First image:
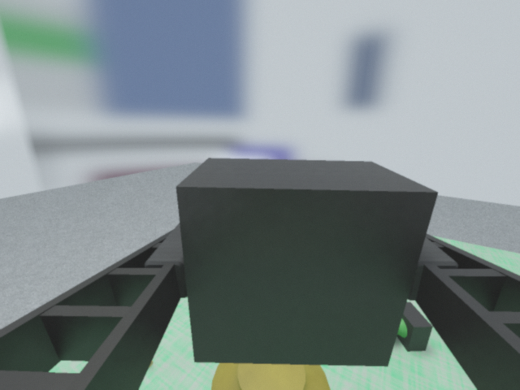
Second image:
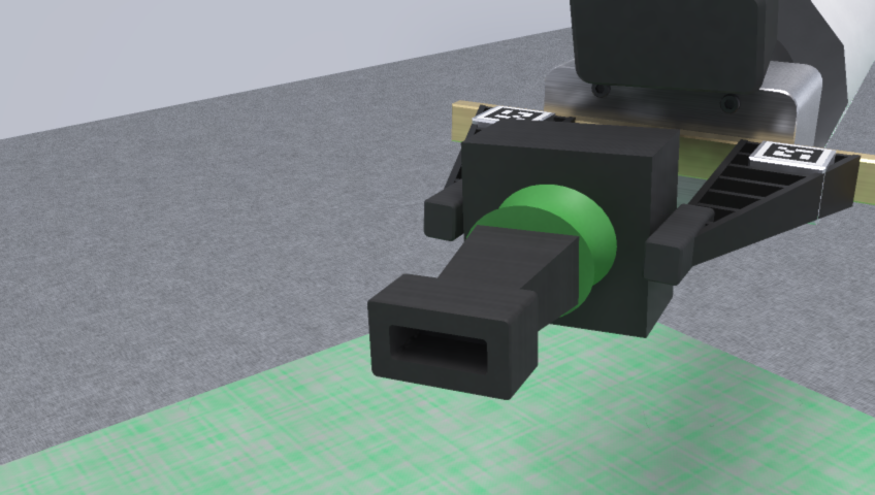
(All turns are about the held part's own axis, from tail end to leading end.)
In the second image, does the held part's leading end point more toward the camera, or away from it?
Toward

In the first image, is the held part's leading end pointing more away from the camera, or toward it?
Away

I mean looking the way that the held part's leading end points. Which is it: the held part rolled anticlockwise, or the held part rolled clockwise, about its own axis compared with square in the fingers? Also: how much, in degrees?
3 degrees clockwise

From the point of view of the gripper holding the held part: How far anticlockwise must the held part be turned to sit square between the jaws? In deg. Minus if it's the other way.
3

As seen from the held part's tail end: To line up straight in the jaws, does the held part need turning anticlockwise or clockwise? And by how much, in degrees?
3 degrees anticlockwise
